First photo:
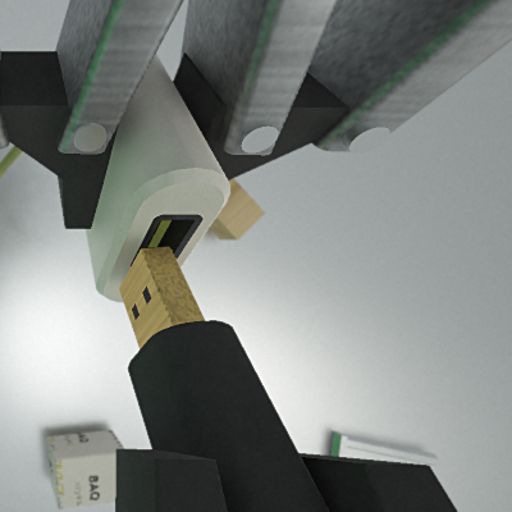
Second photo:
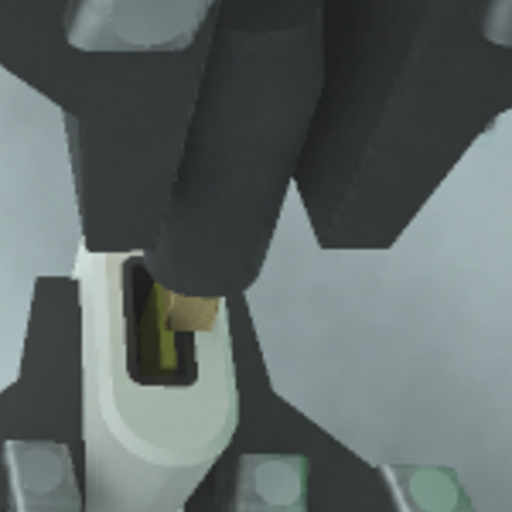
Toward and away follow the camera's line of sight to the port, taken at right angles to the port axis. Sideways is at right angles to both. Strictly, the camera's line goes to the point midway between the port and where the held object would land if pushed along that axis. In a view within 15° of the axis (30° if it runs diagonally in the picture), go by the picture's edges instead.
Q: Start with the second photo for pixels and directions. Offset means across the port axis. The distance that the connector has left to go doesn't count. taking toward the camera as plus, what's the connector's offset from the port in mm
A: -4.5 mm
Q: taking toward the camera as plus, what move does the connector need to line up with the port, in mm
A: +4.5 mm
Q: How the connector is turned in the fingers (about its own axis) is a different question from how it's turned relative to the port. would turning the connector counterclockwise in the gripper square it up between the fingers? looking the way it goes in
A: yes
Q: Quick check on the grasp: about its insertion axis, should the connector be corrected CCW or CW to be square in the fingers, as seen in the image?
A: CCW
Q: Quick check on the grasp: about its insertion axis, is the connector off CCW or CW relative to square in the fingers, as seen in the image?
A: CW
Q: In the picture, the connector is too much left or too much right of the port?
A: Too much right
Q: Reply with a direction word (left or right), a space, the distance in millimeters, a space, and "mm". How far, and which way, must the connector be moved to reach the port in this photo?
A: left 0.8 mm
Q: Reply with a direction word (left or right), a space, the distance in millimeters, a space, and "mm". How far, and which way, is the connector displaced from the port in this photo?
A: right 0.8 mm
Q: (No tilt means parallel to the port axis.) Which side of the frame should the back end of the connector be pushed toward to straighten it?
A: Right
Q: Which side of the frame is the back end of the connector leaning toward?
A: Left
